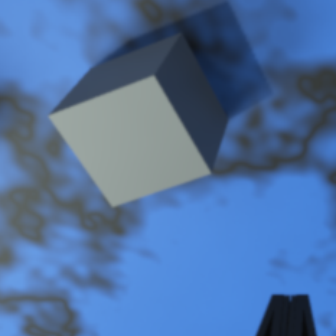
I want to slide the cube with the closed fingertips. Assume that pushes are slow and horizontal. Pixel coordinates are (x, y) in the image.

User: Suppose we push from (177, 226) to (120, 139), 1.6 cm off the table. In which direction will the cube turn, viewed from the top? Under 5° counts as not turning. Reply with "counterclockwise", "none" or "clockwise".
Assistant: clockwise
